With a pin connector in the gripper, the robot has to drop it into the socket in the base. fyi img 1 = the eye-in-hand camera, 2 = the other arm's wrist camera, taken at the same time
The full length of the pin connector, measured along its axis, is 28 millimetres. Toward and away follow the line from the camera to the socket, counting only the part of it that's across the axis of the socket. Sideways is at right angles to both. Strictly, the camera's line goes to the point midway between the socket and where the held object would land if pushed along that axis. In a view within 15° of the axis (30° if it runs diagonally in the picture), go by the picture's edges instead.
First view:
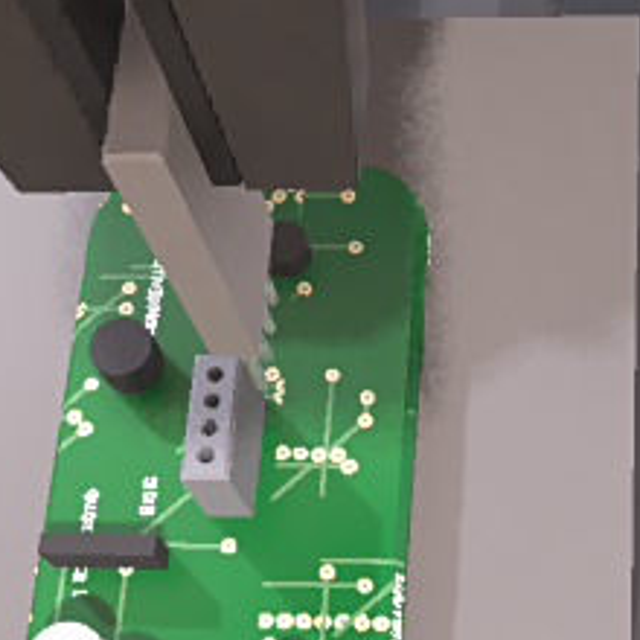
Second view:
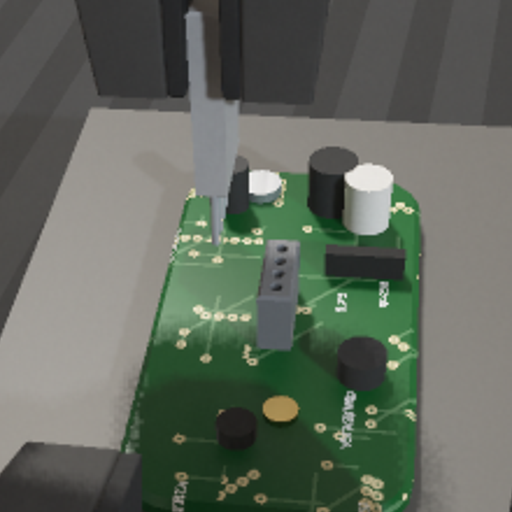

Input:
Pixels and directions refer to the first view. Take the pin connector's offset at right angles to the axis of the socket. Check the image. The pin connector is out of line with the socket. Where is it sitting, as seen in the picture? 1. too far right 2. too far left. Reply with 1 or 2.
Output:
1

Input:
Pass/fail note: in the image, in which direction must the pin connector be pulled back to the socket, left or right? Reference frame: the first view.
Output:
Left
